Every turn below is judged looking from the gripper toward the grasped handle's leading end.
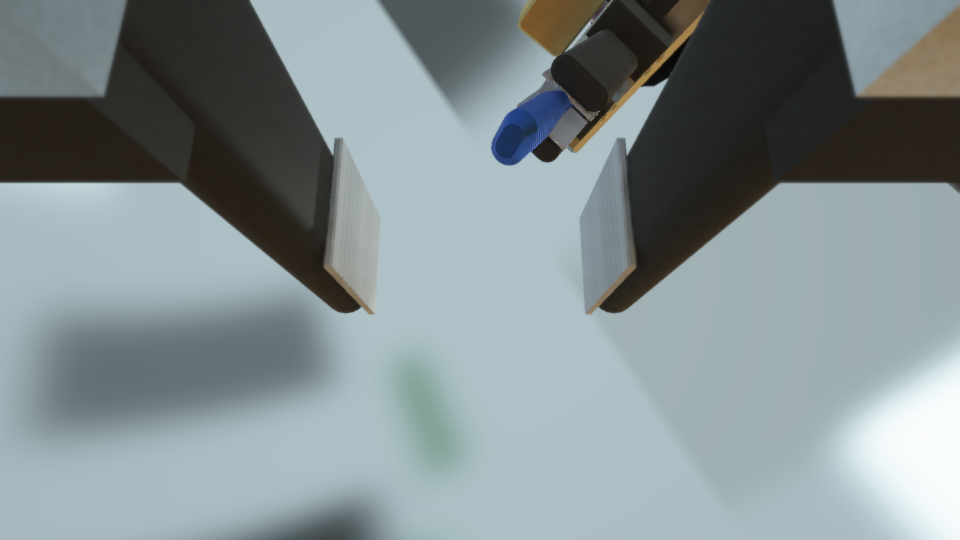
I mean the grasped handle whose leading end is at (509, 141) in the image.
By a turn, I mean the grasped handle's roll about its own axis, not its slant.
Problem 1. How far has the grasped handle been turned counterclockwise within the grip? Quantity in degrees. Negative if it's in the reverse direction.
-10
